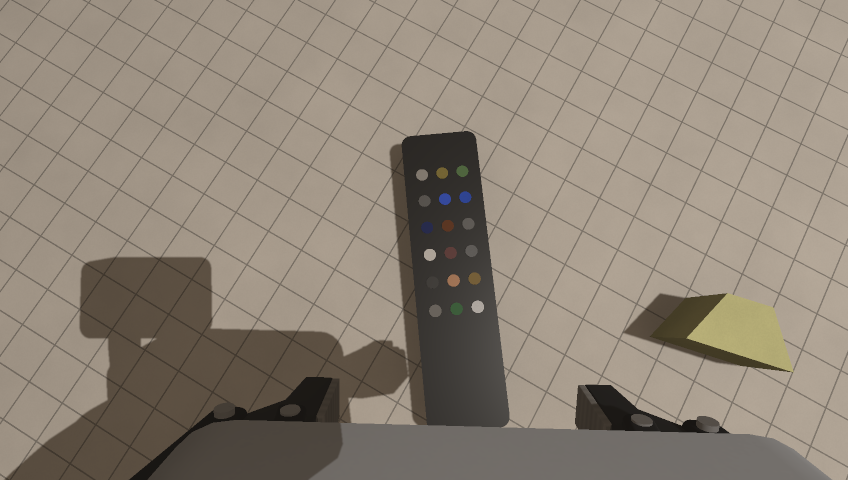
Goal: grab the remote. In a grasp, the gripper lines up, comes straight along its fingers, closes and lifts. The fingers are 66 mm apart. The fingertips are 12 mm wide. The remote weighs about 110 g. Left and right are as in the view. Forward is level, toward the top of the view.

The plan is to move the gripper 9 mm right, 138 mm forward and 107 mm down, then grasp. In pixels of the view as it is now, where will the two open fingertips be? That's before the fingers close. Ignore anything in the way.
(397, 110) and (516, 113)

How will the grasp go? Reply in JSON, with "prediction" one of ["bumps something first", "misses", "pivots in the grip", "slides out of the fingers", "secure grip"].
{"prediction": "misses"}

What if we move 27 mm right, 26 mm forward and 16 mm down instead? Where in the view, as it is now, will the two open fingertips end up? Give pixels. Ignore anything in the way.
(434, 306) and (638, 311)

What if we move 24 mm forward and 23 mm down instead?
(354, 313) and (550, 318)

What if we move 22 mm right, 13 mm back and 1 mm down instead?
(418, 444) and (658, 451)

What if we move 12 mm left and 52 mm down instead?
(331, 377) and (501, 382)

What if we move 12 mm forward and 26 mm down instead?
(354, 347) and (549, 353)

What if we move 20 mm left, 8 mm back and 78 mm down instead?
(324, 390) and (474, 394)

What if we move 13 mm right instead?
(387, 397) and (623, 403)
